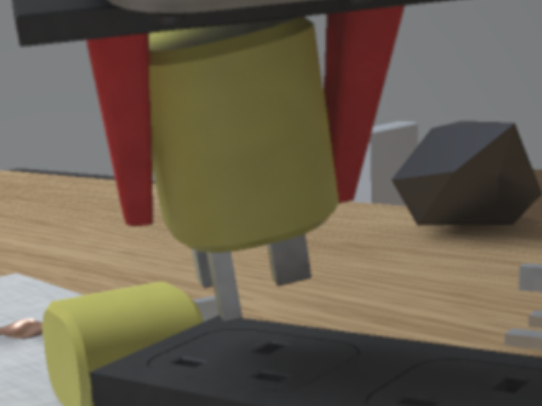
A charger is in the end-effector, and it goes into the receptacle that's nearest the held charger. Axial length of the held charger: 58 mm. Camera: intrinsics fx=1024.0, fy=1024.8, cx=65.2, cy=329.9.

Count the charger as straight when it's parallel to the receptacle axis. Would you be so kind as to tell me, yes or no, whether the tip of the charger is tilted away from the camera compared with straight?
Yes
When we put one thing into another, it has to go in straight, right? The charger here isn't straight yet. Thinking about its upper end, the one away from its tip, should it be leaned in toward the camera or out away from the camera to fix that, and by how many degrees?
Out away from the camera, 8 degrees.
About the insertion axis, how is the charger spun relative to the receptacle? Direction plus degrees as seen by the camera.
CW 43°
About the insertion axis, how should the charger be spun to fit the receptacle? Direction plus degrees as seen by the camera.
CCW 43°
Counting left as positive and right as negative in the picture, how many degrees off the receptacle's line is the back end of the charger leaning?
6°
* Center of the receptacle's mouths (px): (251, 356)
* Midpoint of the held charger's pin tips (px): (260, 288)
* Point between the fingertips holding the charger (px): (237, 209)
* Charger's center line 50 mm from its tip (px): (222, 67)
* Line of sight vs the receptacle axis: 72°
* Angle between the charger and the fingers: 13°
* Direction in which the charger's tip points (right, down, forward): [0.23, 0.90, 0.37]
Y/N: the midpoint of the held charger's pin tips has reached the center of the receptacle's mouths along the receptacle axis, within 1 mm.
No
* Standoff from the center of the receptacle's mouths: 15.8 mm
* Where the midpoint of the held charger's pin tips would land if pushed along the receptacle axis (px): (263, 355)
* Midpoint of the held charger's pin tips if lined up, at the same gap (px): (247, 290)
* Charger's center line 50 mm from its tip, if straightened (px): (247, 60)
